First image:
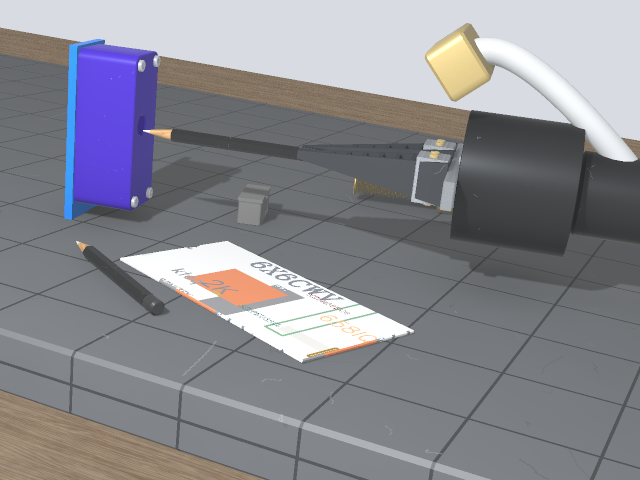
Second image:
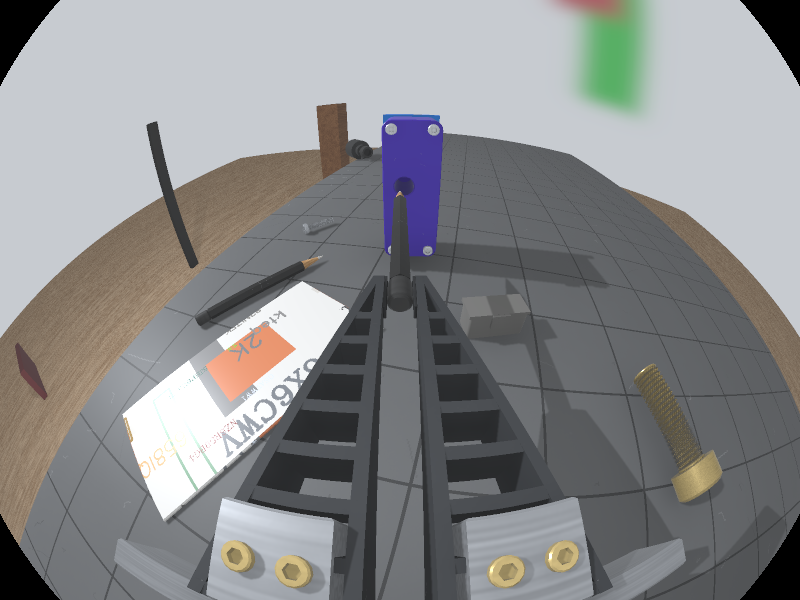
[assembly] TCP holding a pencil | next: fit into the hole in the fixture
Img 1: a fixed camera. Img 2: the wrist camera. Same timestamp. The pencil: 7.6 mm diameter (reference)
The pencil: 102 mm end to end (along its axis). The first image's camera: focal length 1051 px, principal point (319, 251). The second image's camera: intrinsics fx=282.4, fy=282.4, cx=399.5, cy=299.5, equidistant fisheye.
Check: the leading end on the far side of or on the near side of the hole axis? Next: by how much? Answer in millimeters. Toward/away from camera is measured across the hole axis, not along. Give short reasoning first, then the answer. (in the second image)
The second image: leading end at (400, 191), hole at (404, 186)
The first image: leading end at (143, 130), hole at (141, 125)
Let g be the gap along the axis, d the offset away from the second image's camera, and s the offset to the right in the second image
s ≈ -2.3 mm
In the second image it looks 2.9 mm out along the axis: 0.29 g + 0.96 d + 0.02 s = 2.9
In the first image it looks 1.2 mm out along the axis: 0.94 g + 0.07 d + 0.35 s = 1.2
Solving: g = 1.9 mm, d = 2.5 mm
Answer: far side, 2.5 mm
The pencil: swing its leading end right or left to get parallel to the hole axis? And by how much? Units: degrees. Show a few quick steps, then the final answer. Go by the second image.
Leading end at (400, 191)
50 mm back along its center line: (400, 226)
If it were straight, that would be at (397, 226)
The difference has a component of 2.2 px right
At about 2.29 px/mm, that's 2.2 / 2.29 = 1.0 mm
Its tail end leans asin(1.0 / 50) = 1° that way, so its leading end points left
Answer: right, 1°
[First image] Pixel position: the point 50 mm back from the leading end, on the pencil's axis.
(227, 143)
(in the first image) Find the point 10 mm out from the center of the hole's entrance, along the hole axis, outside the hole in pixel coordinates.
(158, 127)
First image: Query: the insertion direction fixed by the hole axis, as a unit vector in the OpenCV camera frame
[-0.97, -0.16, 0.18]
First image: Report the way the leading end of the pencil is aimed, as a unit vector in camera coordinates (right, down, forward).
[-0.97, -0.16, 0.16]
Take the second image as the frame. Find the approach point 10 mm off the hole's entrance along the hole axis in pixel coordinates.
(404, 191)
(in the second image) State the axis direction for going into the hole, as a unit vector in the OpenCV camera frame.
[0.02, -0.64, 0.77]
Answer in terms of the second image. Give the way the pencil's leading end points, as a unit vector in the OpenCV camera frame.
[0.00, -0.64, 0.76]
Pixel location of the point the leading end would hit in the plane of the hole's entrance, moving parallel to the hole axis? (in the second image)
(400, 190)
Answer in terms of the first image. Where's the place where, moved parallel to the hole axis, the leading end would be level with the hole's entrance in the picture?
(139, 130)
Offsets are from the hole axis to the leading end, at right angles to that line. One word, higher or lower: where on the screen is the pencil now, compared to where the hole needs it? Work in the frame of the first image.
lower
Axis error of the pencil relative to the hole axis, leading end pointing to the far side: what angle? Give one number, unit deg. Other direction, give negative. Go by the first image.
-1
